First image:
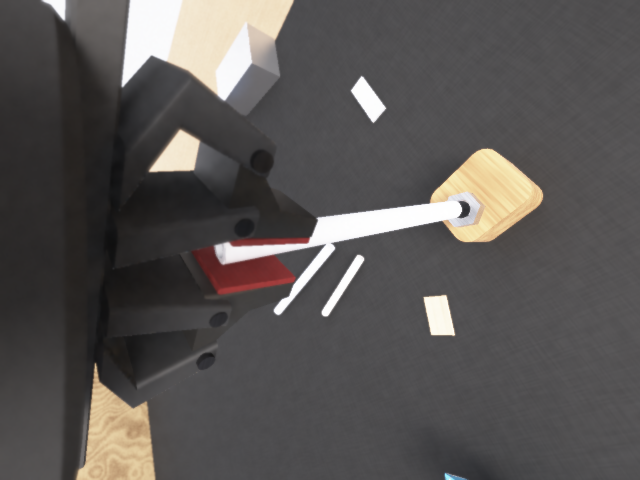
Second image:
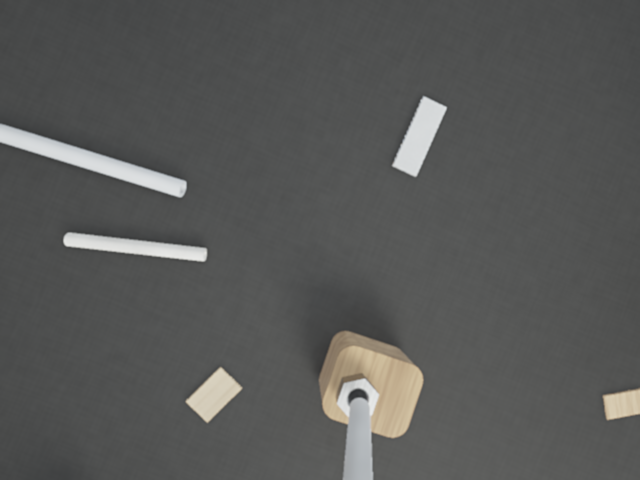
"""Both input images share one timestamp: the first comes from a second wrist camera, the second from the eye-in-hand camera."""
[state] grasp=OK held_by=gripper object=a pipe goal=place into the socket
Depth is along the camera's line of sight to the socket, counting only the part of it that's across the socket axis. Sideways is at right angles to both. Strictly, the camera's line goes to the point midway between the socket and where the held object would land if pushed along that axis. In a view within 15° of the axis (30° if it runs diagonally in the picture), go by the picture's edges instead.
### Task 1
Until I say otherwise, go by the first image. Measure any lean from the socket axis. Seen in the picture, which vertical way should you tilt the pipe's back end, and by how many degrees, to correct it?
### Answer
Up, 10°

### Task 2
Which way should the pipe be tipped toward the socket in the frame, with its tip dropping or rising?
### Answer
dropping

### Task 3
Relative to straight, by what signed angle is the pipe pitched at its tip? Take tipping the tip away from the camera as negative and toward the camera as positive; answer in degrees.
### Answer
+3°

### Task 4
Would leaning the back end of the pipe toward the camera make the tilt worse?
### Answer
No

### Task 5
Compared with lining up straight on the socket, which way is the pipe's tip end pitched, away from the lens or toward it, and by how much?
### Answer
Toward the lens, 3°

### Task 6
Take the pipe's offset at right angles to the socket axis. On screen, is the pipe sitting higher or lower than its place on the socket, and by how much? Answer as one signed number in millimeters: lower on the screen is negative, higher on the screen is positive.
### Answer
-1 mm
